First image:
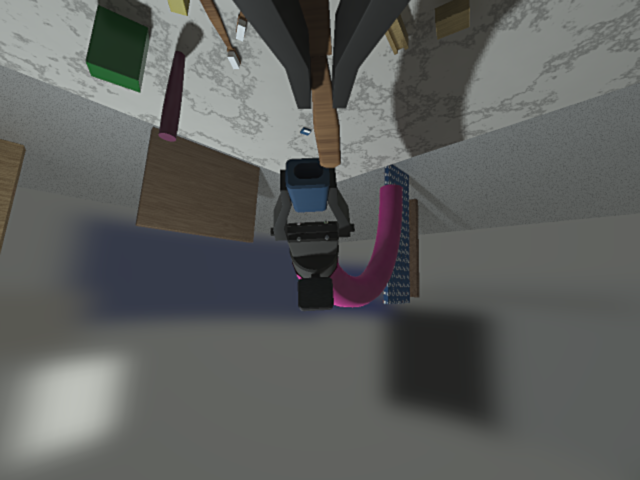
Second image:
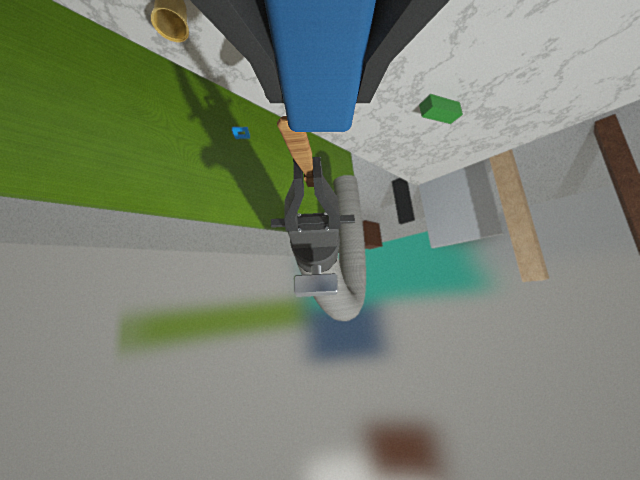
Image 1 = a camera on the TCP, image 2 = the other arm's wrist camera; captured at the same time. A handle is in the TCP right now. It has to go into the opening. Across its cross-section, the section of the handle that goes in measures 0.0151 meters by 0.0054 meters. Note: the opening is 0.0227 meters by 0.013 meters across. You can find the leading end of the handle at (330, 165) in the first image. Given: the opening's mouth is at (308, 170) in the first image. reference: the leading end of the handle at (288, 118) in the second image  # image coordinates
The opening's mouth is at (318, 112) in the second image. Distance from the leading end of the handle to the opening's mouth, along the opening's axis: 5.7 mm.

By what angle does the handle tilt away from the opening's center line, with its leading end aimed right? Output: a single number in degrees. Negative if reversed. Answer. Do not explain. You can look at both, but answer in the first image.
6
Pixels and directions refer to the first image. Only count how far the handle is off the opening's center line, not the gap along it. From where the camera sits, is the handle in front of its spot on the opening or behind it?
behind
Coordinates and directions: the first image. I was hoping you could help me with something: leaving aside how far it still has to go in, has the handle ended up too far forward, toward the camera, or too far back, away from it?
back
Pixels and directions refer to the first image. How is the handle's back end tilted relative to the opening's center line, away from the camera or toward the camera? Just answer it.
Away
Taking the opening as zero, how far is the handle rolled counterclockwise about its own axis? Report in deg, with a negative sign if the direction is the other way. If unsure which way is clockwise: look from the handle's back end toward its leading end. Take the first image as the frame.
-3
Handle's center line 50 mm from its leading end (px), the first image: (325, 116)
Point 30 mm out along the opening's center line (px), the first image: (306, 149)
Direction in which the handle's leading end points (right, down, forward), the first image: [0.10, 0.24, 0.96]
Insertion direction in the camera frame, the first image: [0.00, 0.17, 0.99]
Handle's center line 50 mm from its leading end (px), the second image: (303, 157)
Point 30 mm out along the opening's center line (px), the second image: (318, 144)
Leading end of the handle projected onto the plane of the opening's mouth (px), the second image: (286, 111)
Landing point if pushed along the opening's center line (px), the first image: (330, 168)
